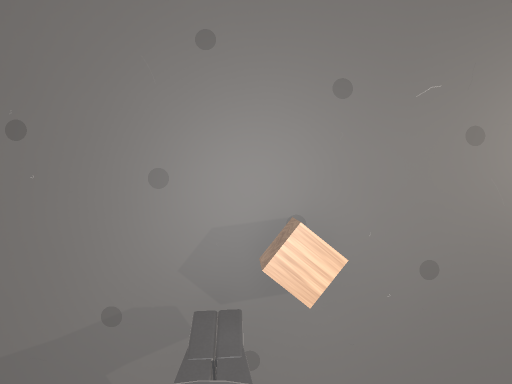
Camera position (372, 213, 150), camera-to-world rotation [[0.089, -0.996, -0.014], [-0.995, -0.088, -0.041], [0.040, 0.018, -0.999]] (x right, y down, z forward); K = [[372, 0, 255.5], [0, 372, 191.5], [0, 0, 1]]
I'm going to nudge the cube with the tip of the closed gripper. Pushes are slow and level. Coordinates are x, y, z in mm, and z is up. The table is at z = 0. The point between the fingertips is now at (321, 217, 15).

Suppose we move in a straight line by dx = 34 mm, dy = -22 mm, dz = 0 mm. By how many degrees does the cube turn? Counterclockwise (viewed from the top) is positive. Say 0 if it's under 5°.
-50
